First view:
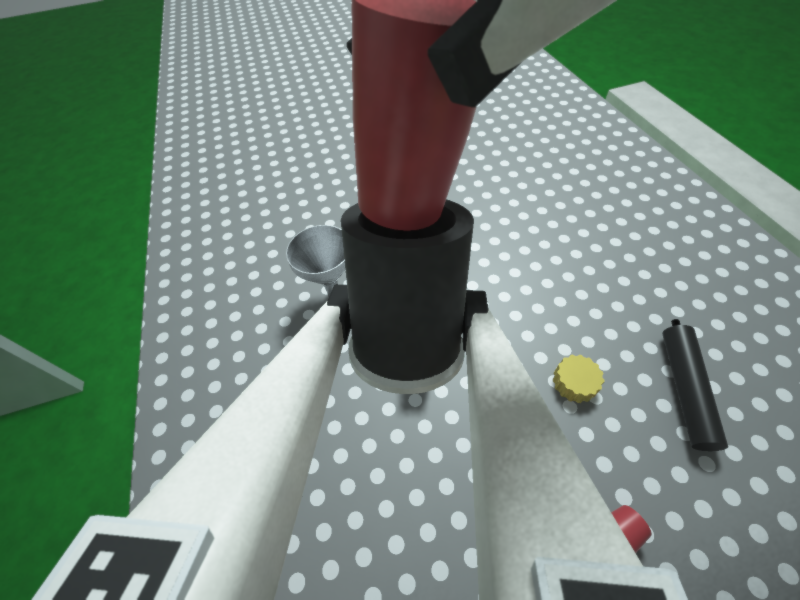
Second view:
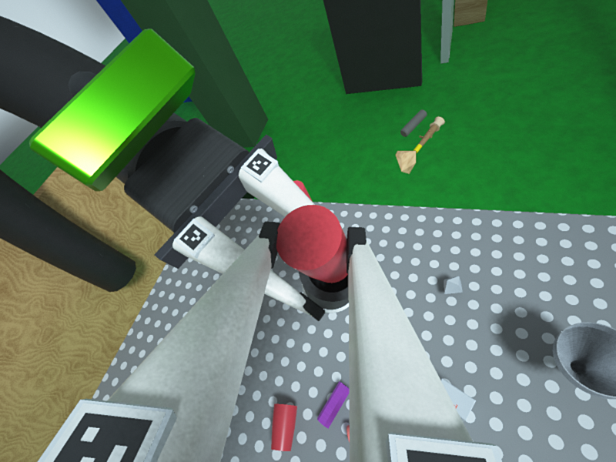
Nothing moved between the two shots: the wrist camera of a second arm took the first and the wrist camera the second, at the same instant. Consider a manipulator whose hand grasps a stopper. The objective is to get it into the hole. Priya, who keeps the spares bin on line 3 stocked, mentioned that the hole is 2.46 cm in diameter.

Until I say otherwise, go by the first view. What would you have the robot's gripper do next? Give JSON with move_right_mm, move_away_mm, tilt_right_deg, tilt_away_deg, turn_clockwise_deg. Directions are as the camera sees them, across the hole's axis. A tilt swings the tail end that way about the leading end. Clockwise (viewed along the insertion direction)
{"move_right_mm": 1.7, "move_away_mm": 1.1, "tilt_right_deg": -7, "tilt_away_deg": 12, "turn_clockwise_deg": 0}
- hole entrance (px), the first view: (407, 217)
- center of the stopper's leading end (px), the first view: (400, 204)
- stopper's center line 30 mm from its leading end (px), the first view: (418, 68)
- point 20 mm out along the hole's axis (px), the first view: (407, 132)
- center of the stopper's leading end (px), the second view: (331, 261)
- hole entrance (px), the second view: (331, 267)
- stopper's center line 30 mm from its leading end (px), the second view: (314, 244)
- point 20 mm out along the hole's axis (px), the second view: (332, 257)
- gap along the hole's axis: 3.9 mm
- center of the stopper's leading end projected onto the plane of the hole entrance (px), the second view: (331, 263)
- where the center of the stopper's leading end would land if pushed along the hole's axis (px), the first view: (400, 219)
